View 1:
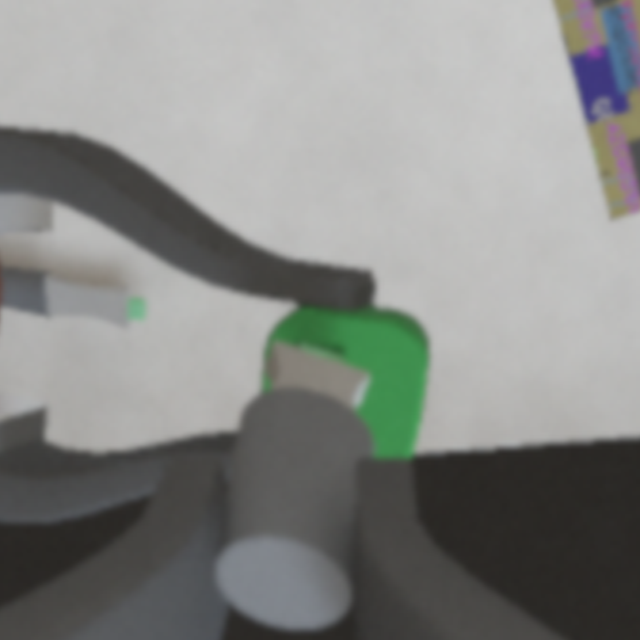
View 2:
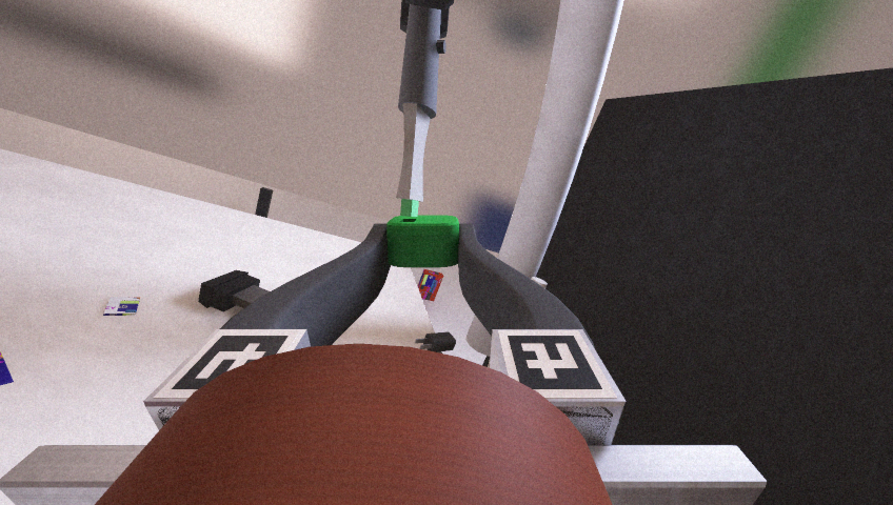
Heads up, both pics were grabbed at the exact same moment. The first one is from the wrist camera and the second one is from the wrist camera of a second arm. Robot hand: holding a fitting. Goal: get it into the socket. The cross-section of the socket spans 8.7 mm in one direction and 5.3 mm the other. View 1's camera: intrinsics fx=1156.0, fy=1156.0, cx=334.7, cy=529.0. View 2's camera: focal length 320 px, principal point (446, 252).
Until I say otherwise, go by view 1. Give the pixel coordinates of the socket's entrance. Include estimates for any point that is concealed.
(318, 358)

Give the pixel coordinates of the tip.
(318, 361)

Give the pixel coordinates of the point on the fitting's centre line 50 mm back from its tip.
(302, 466)

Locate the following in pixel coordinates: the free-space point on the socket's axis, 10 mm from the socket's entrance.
(310, 368)

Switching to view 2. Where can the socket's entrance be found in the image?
(408, 220)

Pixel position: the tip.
(409, 216)

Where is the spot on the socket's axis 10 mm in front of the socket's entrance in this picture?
(407, 193)

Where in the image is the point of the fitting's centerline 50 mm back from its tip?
(420, 77)

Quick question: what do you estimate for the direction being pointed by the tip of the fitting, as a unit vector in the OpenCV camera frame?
[-0.09, 0.99, 0.12]

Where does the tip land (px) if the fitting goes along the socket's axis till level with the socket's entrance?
(409, 220)

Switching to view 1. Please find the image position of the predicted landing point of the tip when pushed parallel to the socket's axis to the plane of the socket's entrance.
(319, 360)

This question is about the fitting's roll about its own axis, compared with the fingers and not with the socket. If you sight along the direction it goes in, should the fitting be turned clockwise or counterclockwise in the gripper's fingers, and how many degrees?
Counterclockwise, 20 degrees

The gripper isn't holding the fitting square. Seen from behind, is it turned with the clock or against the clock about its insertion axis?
It's turned with the clock.

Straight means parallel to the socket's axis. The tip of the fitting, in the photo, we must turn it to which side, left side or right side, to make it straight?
right

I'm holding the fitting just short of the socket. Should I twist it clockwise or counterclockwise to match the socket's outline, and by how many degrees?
Counterclockwise, 13 degrees.

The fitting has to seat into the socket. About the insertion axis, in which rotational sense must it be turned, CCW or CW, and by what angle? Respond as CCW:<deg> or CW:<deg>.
CCW:13

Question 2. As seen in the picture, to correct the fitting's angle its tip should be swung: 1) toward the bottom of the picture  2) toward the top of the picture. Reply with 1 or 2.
1

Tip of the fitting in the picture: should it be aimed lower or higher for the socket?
lower
